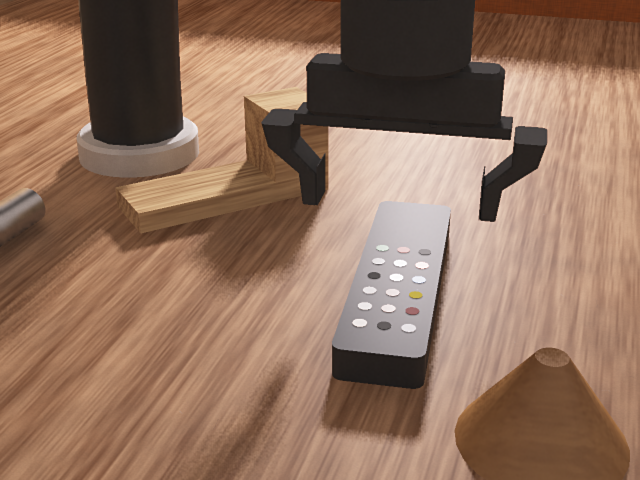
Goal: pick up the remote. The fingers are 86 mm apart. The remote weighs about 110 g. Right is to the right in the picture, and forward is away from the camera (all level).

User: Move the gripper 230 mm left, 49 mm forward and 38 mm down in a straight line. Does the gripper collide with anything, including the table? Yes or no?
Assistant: Yes
